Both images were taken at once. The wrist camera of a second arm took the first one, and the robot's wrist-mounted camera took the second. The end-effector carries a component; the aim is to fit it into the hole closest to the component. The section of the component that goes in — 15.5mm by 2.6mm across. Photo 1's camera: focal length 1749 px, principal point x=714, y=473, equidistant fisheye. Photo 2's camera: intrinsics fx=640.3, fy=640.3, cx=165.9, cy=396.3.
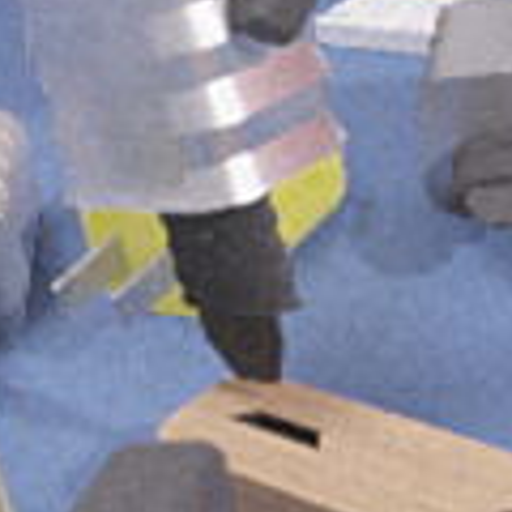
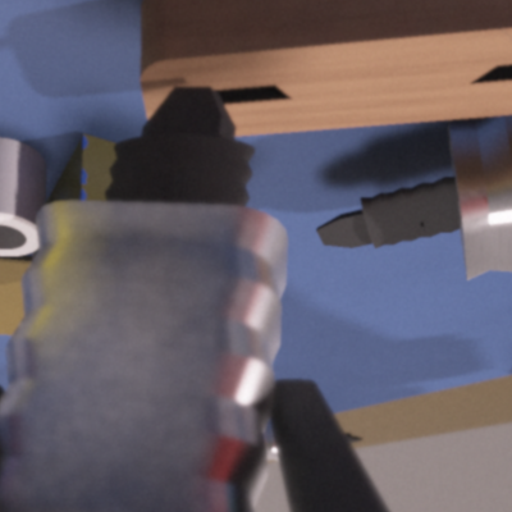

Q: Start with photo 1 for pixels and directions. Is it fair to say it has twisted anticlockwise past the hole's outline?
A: Yes

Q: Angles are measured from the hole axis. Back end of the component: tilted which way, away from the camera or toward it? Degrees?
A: Away from the camera, 8°

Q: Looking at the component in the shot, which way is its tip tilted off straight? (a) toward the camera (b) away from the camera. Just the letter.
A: a

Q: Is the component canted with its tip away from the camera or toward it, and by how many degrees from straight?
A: Tip toward the camera, 8°

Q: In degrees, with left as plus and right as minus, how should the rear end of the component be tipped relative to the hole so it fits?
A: -3°

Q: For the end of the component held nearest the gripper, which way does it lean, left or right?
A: left

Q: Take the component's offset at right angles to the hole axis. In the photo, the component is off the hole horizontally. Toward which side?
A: The left side

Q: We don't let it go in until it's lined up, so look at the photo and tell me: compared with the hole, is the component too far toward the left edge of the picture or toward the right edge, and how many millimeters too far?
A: Toward the left edge, 1.1 mm

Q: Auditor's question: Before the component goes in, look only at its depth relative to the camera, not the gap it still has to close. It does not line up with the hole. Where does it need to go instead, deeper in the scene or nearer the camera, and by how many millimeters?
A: Nearer the camera, 9.2 mm

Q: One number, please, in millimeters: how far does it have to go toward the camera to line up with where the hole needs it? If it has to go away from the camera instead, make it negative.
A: +9.2 mm

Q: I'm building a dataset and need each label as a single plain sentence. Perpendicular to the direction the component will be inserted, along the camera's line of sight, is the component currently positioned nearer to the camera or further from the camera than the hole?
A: It is positioned further from the camera.
